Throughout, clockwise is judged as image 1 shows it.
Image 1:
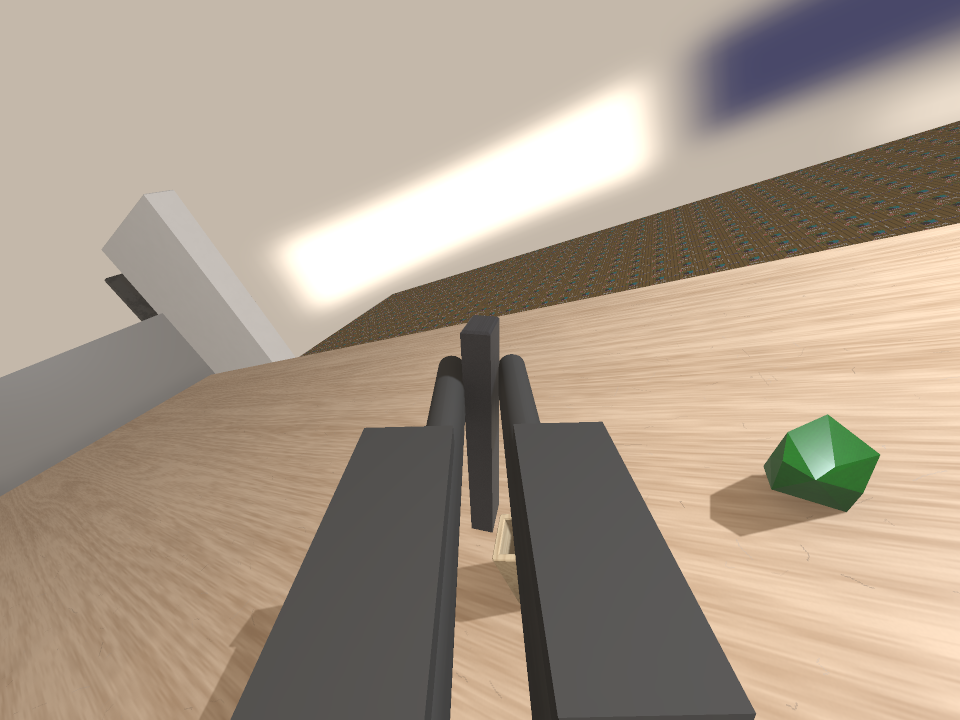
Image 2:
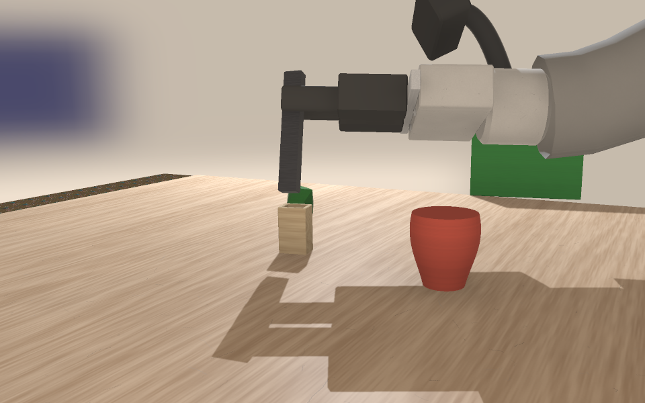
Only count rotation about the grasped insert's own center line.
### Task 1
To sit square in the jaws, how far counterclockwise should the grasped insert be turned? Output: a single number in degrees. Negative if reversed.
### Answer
+14
